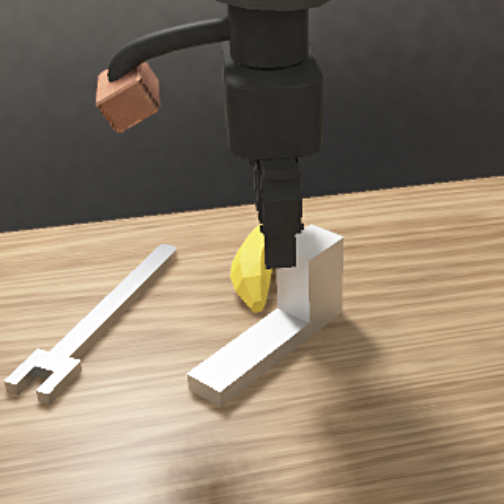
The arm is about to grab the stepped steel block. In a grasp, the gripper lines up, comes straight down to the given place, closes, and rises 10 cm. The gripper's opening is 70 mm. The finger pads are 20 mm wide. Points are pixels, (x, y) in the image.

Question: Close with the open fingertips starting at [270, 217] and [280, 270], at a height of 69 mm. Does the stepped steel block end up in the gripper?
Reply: No
